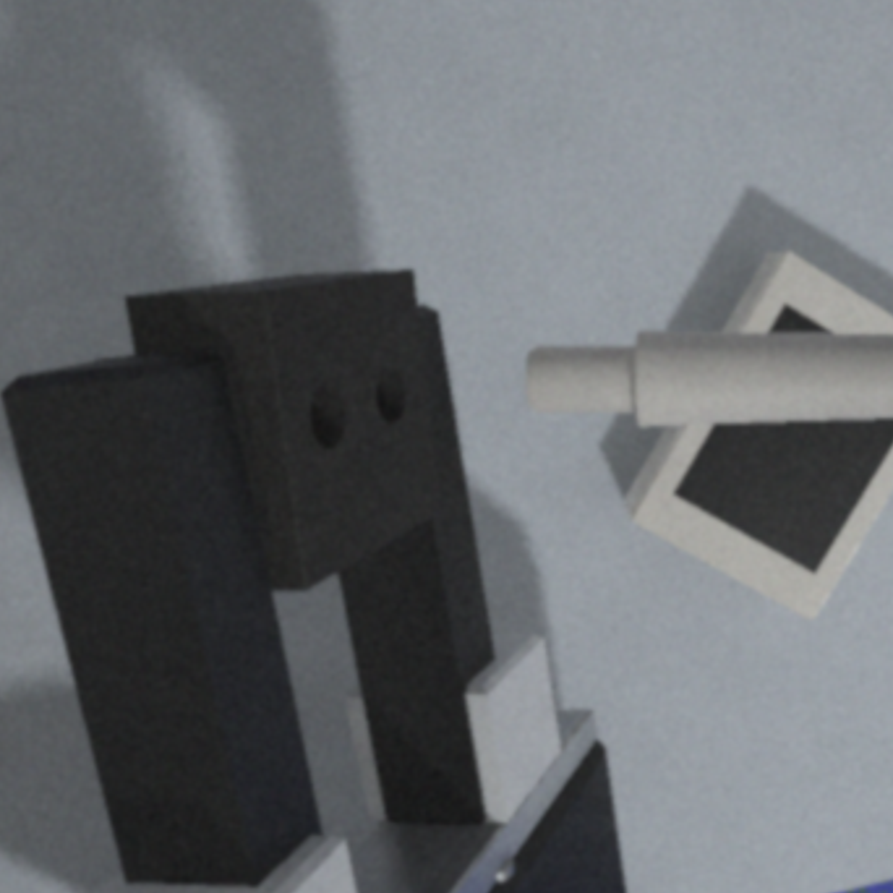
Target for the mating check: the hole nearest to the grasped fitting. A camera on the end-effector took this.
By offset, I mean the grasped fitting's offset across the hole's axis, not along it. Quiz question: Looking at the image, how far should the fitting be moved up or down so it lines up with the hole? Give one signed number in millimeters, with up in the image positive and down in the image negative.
-3.5 mm
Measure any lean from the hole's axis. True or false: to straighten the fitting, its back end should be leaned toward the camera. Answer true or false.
true
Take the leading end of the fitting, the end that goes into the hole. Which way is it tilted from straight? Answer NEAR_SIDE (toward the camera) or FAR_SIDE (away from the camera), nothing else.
NEAR_SIDE
